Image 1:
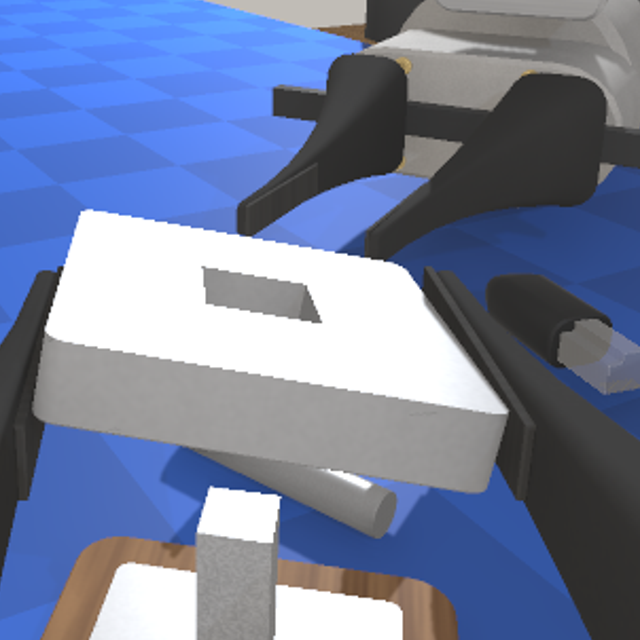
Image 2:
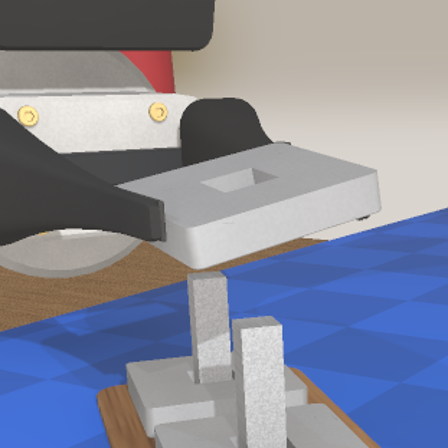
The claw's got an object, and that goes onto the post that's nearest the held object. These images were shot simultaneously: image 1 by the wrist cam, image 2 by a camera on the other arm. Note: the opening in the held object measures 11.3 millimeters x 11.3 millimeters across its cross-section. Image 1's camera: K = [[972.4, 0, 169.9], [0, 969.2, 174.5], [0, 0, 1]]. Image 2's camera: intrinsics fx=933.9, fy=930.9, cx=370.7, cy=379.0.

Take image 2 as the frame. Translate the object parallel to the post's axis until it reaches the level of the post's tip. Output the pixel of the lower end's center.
(251, 319)
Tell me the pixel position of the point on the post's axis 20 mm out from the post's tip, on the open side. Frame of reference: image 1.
(243, 352)
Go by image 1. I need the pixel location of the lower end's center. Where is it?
(244, 362)
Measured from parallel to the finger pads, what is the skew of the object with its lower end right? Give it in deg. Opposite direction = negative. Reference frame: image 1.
-11
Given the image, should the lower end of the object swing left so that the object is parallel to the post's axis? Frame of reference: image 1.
No
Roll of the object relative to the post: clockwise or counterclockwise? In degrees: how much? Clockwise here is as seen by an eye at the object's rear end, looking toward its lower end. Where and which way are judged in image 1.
12° counterclockwise
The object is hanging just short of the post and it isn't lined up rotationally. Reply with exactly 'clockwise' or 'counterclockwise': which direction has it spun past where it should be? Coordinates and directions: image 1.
counterclockwise
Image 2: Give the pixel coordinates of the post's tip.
(256, 322)
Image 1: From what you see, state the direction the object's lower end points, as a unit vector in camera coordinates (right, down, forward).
[-0.18, 0.96, 0.23]
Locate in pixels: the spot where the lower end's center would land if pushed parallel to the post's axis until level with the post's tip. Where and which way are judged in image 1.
(240, 528)
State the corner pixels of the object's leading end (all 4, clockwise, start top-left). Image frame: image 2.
(115, 224), (284, 175), (385, 210), (196, 272)
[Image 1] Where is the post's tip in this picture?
(239, 513)
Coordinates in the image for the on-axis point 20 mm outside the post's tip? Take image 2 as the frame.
(251, 220)
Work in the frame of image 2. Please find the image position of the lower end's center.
(246, 217)
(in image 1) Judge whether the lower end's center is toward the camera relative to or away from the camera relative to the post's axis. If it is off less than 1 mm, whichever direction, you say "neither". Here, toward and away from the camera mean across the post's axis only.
Toward
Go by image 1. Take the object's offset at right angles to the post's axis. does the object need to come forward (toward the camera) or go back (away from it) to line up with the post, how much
back, 3 mm
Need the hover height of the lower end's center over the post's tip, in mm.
20
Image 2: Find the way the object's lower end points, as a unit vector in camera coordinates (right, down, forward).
[0.12, 0.88, 0.47]
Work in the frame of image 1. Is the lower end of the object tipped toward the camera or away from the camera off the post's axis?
Toward
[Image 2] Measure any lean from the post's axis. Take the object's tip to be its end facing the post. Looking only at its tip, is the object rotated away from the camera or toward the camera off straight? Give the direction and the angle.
Away from the camera, 9°
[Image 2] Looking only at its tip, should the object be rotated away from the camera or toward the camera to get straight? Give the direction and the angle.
Toward the camera, 9°
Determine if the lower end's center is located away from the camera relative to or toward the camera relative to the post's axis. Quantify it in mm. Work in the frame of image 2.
2 mm away
